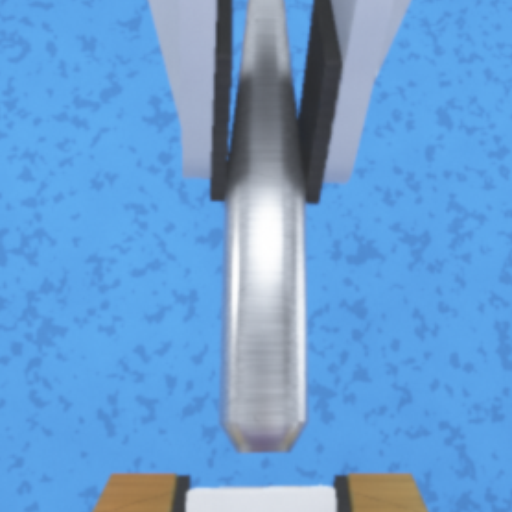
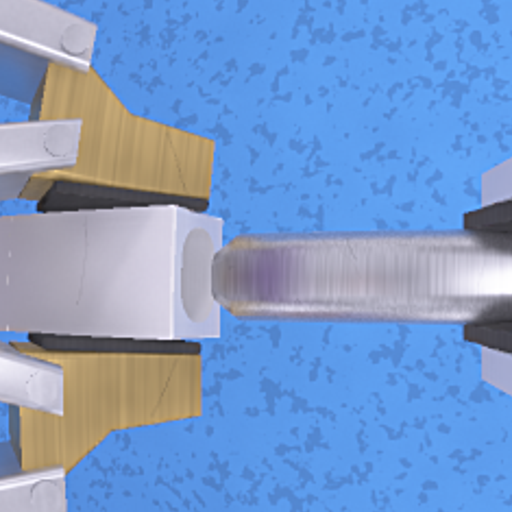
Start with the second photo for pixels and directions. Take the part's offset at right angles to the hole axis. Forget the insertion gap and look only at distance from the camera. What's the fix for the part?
Move it away from the camera.
